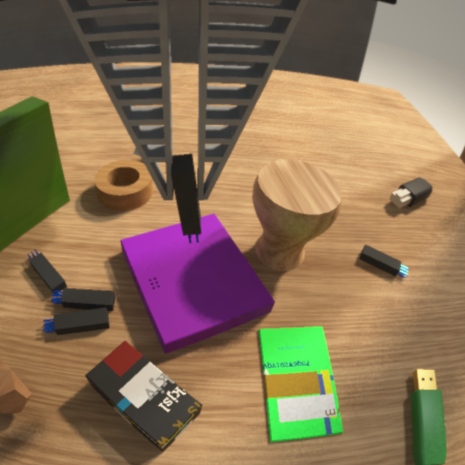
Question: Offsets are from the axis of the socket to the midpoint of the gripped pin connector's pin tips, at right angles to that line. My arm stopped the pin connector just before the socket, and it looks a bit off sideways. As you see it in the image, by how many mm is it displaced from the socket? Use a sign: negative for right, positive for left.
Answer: -17 mm
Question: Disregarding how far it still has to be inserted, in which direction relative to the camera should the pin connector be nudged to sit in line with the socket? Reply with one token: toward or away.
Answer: away
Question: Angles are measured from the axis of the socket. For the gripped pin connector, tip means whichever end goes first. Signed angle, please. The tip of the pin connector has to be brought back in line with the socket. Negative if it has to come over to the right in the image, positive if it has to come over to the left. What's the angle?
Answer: 8.6°
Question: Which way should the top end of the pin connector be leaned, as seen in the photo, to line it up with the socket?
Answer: Right
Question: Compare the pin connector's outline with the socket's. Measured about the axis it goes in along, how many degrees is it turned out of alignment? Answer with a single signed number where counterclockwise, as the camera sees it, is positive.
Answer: -23.5 degrees
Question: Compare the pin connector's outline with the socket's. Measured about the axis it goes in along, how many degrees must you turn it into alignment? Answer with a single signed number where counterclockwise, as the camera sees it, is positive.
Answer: +23.5 degrees
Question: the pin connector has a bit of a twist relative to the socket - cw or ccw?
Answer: cw
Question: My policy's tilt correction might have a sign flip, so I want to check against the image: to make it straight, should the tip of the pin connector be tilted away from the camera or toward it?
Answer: The tip should be tilted toward the camera.
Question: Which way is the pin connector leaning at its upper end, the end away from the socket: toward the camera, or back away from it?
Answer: Toward the camera
